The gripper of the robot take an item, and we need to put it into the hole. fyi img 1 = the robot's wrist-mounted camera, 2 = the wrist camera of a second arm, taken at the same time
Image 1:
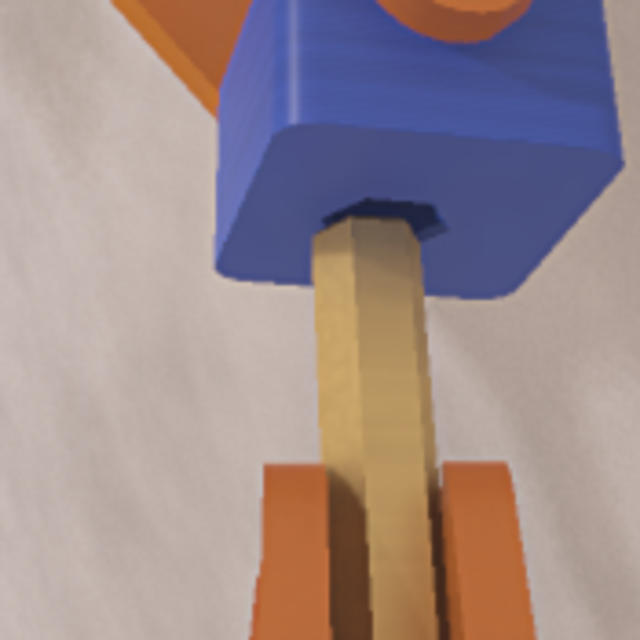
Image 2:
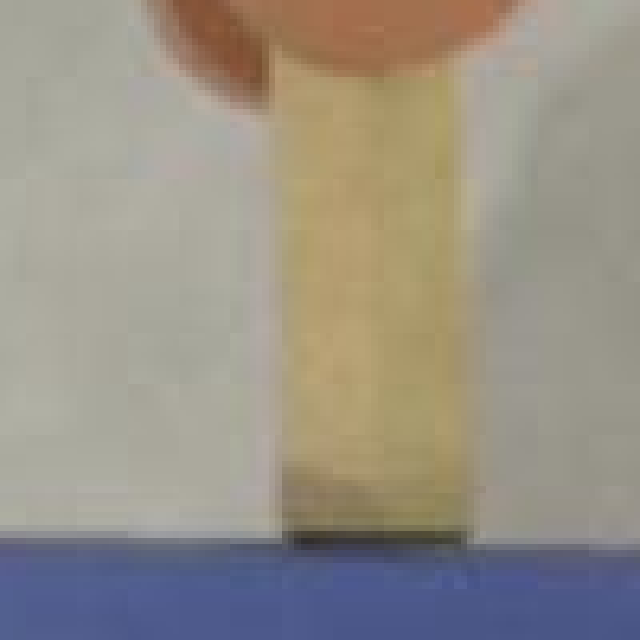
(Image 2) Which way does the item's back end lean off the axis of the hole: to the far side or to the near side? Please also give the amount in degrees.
far side, 1°
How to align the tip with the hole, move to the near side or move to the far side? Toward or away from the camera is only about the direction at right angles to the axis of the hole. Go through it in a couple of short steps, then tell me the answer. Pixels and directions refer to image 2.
Image 2: tip at (375, 544), hole at (337, 550)
Image 1: tip at (365, 234), hole at (385, 224)
Let g be the gap along the axis, d the offset away from image 2's camera, and s the offset to the right in image 2
s ≈ 1.5 mm
In image 2 it looks 0.2 mm out along the axis: 1.0 g + 0.03 d = 0.2
In image 1 it looks -1.6 mm across the axis (right is positive): 0.95 d - 0.31 s = -1.6
Solving: g = 0.2 mm, d = -1.2 mm
So: far side
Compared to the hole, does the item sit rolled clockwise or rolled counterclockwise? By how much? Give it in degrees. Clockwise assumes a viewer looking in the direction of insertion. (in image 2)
clockwise, 1°
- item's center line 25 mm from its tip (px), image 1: (386, 574)
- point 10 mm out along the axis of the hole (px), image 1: (390, 352)
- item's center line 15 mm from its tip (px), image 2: (364, 164)
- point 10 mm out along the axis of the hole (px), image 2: (337, 296)
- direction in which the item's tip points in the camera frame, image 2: [0.01, 0.96, -0.27]
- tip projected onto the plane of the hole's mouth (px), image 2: (375, 552)
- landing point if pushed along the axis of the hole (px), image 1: (365, 230)
